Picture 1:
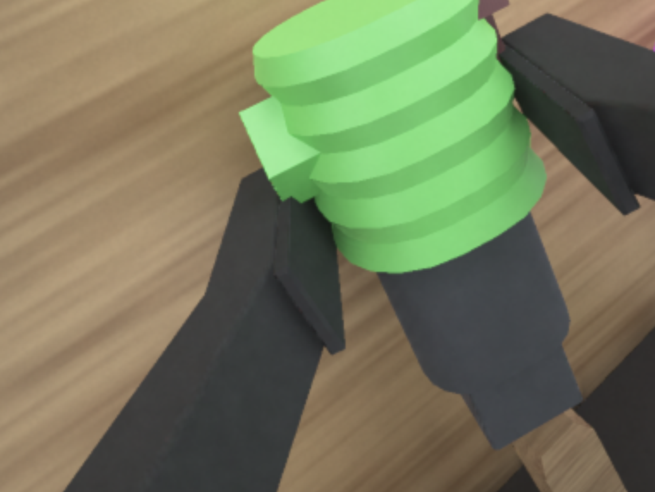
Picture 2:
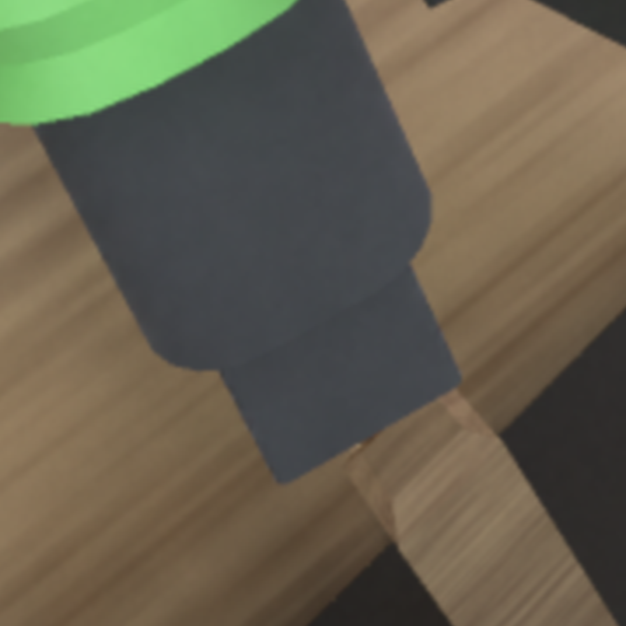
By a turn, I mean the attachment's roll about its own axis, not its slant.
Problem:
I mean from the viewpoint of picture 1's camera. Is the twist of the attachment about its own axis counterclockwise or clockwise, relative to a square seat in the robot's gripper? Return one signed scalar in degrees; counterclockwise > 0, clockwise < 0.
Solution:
12
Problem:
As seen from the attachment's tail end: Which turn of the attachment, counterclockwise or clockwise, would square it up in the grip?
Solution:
clockwise
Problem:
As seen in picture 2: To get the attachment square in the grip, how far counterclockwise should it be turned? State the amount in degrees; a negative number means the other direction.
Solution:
-12
